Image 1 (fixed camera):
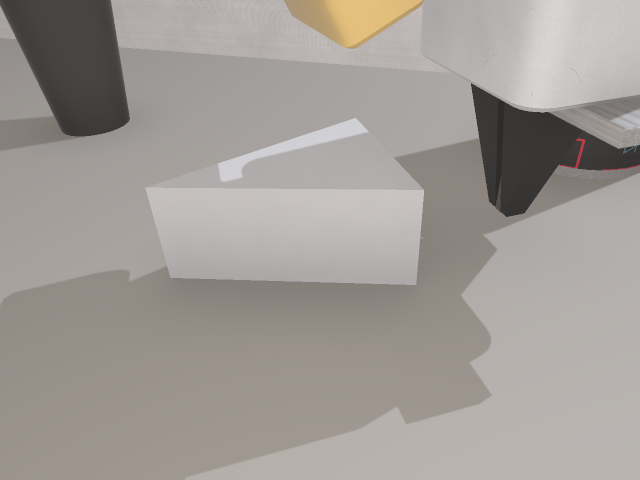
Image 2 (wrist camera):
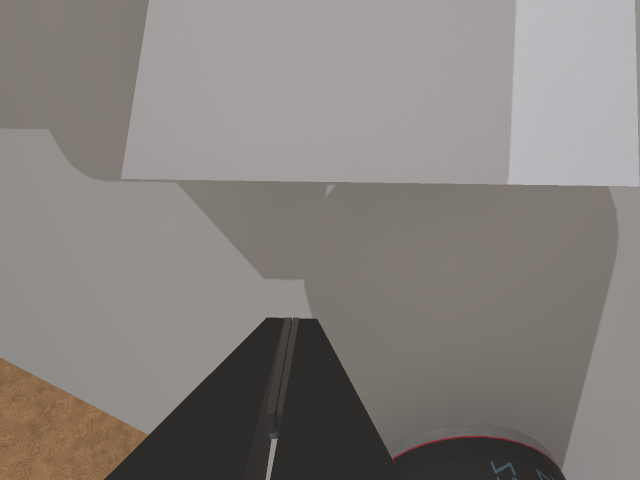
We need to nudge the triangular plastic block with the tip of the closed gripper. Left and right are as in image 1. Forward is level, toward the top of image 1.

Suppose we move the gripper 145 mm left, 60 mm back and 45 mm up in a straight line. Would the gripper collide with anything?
Yes
